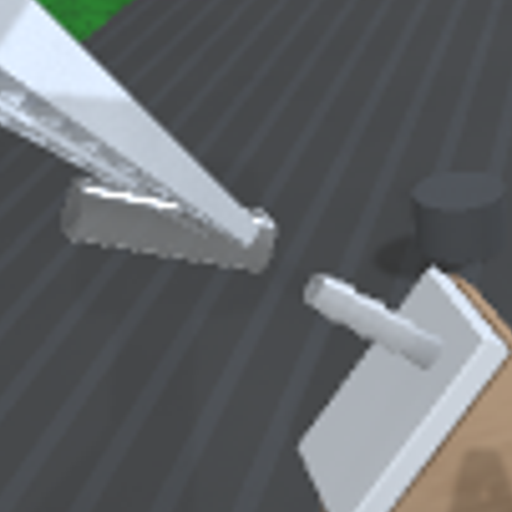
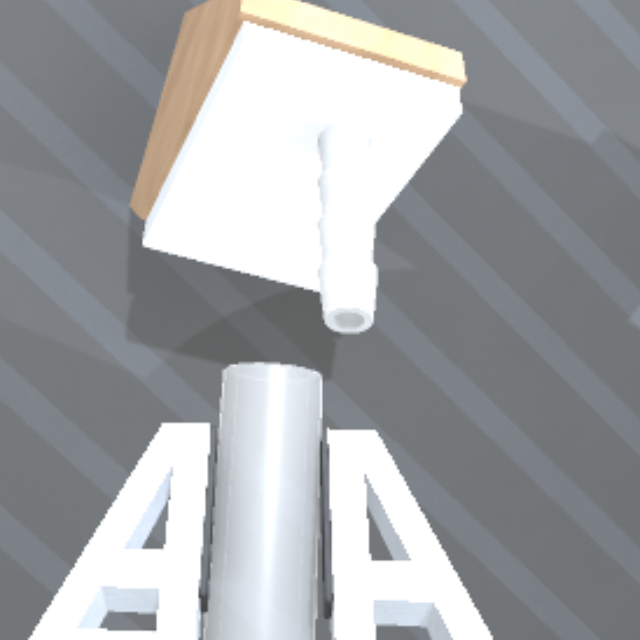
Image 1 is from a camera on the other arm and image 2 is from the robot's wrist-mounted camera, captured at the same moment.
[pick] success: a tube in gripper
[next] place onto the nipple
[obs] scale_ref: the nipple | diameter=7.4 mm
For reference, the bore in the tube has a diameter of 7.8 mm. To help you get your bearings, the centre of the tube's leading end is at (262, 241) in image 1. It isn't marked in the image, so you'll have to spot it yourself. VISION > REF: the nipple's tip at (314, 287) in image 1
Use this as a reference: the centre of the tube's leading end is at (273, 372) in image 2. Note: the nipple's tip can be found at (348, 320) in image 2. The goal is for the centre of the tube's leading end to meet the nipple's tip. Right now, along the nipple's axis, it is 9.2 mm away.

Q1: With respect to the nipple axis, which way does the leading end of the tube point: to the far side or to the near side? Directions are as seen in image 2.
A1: Near side
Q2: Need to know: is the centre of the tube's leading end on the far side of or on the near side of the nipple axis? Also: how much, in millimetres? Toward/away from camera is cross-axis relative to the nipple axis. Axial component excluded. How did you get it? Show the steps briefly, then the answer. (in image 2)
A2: Image 2: leading end at (273, 372), nipple at (348, 320)
Image 1: leading end at (262, 241), nipple at (314, 287)
Let g be the gap along the axis, d the offset away from image 2's camera, and s the offset to the right in image 2
s ≈ -8.5 mm
In image 2 it looks 5.6 mm out along the axis: 0.85 g + 0.52 d + 0.02 s = 5.6
In image 1 it looks -2.8 mm across the axis (down is positive): 0.99 d - 0.14 s = -2.8
Solving: g = 9.3 mm, d = -4.0 mm
=> Near side, 4.0 mm
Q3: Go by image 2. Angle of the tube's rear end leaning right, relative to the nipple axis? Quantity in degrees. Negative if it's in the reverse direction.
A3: -2
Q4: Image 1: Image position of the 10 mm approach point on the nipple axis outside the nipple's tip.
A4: (270, 263)
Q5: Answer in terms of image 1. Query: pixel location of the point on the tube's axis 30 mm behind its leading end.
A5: (105, 213)
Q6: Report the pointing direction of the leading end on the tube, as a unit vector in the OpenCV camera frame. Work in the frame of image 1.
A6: [0.86, 0.18, 0.48]
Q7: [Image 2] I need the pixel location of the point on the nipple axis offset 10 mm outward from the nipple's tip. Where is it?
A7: (350, 399)
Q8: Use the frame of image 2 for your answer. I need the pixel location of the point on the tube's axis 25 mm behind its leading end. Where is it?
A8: (259, 635)
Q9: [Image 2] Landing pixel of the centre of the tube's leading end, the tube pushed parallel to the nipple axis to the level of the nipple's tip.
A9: (275, 299)
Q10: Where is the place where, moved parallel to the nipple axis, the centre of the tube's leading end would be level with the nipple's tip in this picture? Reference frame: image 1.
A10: (302, 263)
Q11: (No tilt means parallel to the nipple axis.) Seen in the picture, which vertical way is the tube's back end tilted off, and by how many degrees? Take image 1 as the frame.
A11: Down, 17°
